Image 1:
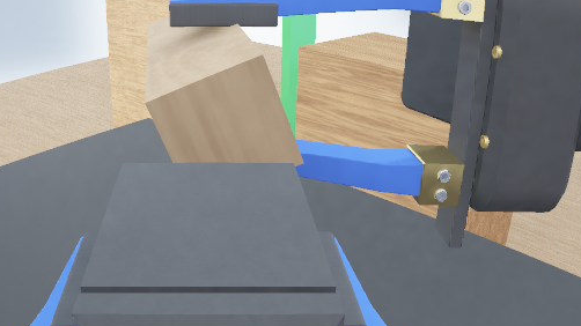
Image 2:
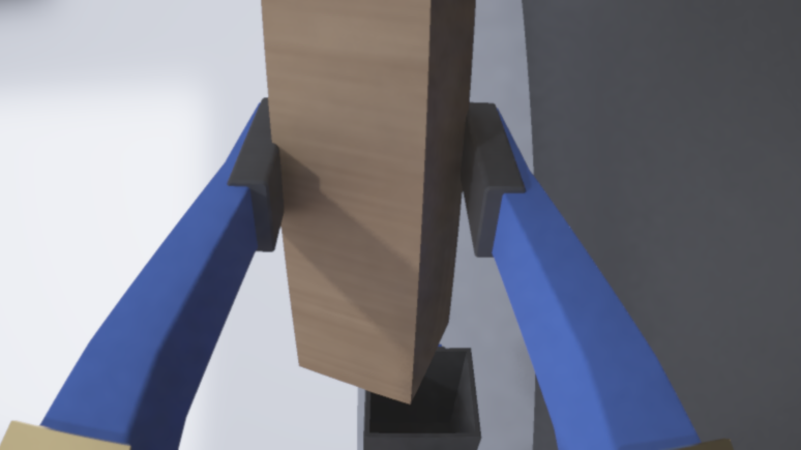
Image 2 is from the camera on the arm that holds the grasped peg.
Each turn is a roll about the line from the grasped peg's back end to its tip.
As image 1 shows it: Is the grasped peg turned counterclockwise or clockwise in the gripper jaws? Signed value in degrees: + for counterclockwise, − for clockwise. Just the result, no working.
22
